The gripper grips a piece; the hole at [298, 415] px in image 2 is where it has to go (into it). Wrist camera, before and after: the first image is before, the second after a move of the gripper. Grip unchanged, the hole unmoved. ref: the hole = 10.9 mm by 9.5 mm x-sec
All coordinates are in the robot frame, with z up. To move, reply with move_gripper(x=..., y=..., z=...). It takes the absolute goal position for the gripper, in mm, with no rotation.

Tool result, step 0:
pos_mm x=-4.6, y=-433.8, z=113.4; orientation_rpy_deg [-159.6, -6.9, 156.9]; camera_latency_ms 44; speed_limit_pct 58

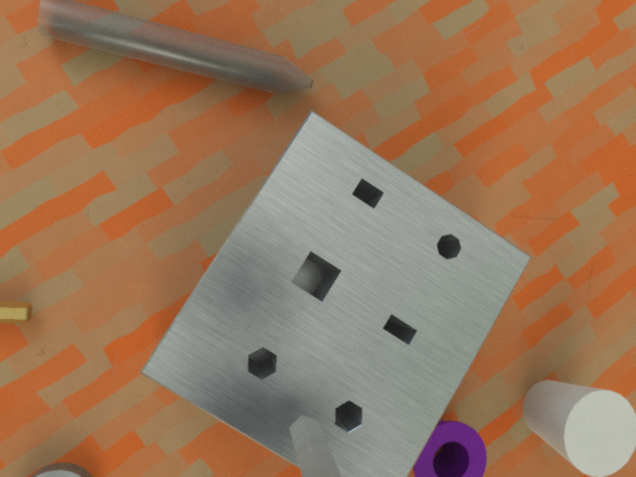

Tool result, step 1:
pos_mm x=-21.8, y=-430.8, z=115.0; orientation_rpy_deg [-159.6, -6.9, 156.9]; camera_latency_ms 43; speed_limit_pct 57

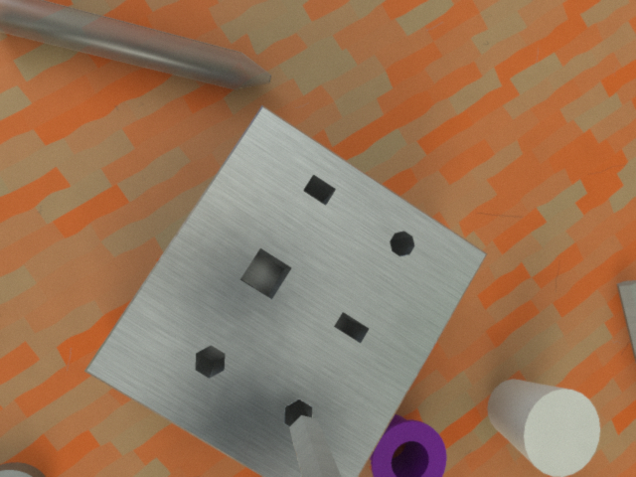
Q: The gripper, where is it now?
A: x=-21.8, y=-430.8, z=115.0
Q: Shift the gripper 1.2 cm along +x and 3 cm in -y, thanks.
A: move_gripper(x=-9.8, y=-460.8, z=115.0)
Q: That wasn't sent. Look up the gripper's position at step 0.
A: x=-4.6, y=-433.8, z=113.4
